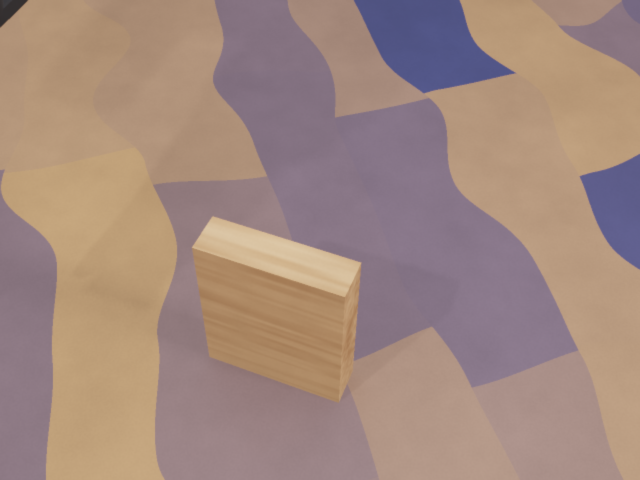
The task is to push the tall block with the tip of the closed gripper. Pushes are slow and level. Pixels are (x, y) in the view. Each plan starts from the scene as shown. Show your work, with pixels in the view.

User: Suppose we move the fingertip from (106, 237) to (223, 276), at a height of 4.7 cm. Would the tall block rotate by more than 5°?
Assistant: Center of mass: (278, 313)
The line of the push goes through the center of mass.
That leaves almost no lever to turn it.
Answer: No

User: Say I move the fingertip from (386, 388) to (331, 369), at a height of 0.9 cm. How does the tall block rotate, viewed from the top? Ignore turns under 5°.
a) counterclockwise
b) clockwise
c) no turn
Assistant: Center of mass: (278, 313)
The line of the push goes through the center of mass.
That leaves almost no lever to turn it.
Answer: c

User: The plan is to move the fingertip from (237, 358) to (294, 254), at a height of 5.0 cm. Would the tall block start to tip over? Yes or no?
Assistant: Center of mass: (278, 313)
The push is 5.0 cm up, and the edge of the base is 0.8 cm past the center of mass.
Tipping takes table friction over about 0.2, and most tables have more.
Answer: Yes

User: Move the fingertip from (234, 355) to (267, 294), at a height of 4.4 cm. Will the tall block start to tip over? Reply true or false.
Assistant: Center of mass: (278, 313)
The push is 4.4 cm up, and the edge of the base is 0.8 cm past the center of mass.
Tipping takes table friction over about 0.2, and most tables have more.
Answer: true
